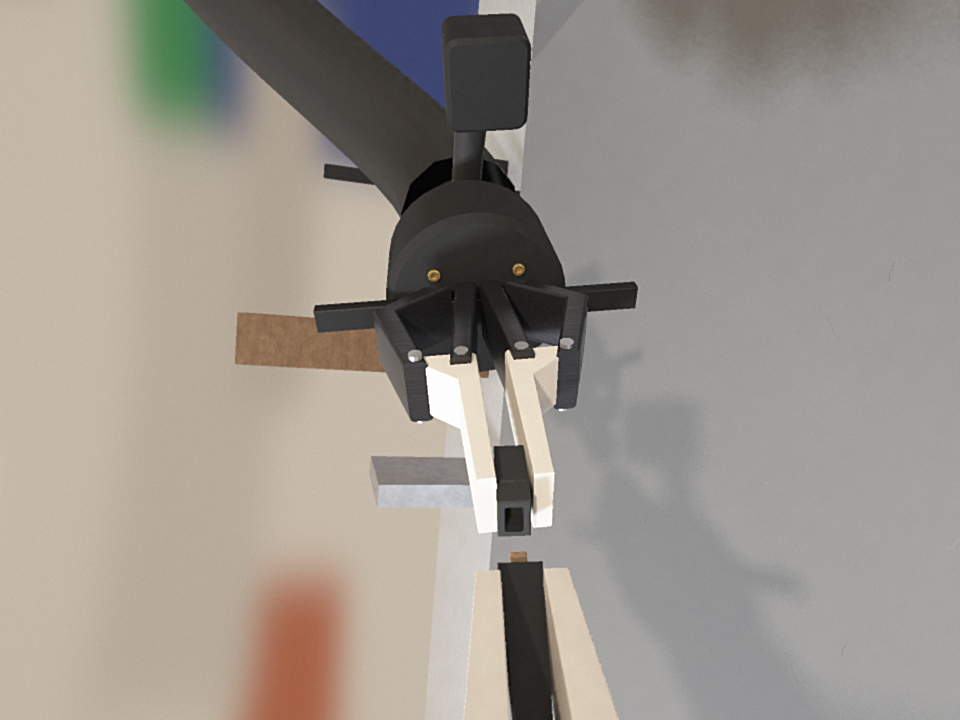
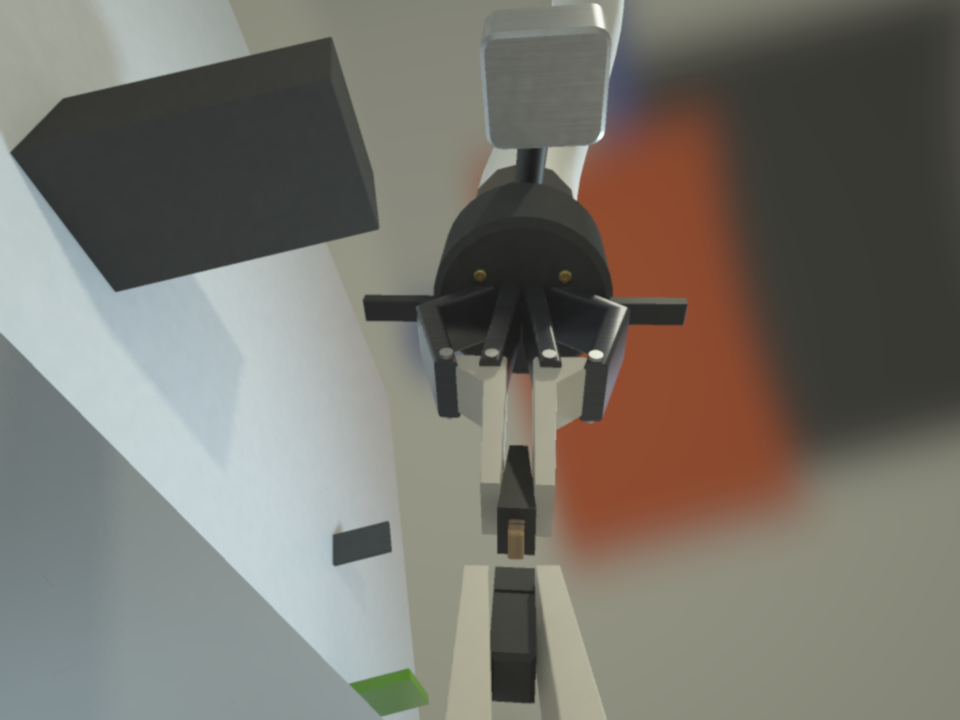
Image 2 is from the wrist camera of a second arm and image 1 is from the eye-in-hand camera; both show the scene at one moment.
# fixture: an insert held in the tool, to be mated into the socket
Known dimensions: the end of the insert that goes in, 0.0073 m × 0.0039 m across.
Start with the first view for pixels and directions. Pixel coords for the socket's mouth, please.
(514, 519)

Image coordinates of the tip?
(518, 562)

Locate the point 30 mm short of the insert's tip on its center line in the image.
(529, 688)

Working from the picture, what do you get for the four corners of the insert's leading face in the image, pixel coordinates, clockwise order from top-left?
(509, 551), (526, 550), (526, 573), (509, 573)

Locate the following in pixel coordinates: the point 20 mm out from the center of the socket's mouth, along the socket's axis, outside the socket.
(520, 584)

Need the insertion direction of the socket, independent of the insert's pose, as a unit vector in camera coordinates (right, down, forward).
[-0.01, -0.48, 0.88]

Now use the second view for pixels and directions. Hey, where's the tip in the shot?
(515, 547)

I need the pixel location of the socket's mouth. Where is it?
(514, 588)

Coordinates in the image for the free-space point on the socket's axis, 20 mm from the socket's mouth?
(516, 531)

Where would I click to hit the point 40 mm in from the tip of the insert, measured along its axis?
(518, 463)

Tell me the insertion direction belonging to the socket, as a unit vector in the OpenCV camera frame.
[-0.08, 0.35, -0.93]

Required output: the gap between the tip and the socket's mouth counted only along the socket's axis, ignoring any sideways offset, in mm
13.8 mm

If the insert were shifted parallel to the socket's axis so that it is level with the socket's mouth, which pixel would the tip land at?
(514, 588)

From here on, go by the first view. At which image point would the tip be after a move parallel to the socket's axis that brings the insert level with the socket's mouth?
(514, 519)

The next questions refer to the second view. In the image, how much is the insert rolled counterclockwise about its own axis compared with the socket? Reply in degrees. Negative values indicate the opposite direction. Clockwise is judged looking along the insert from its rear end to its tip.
0

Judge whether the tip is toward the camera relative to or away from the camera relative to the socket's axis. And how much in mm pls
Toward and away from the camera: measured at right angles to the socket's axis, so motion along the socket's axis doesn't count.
0.0 mm
